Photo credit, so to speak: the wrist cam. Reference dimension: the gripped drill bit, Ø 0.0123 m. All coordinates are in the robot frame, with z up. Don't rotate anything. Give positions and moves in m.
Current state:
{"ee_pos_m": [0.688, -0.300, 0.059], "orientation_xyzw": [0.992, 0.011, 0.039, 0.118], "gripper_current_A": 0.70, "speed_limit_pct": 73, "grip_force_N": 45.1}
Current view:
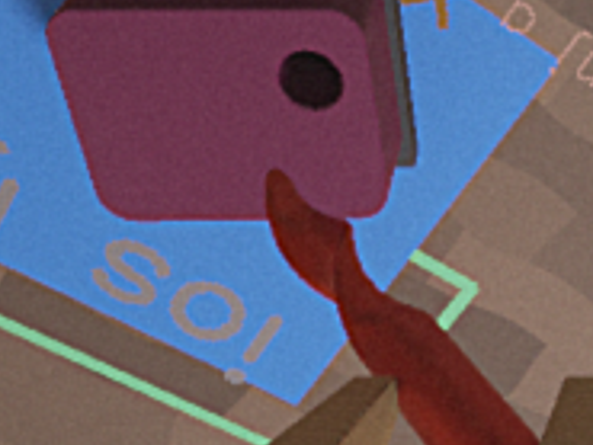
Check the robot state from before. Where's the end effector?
[0.688, -0.300, 0.059]
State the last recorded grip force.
45.1 N
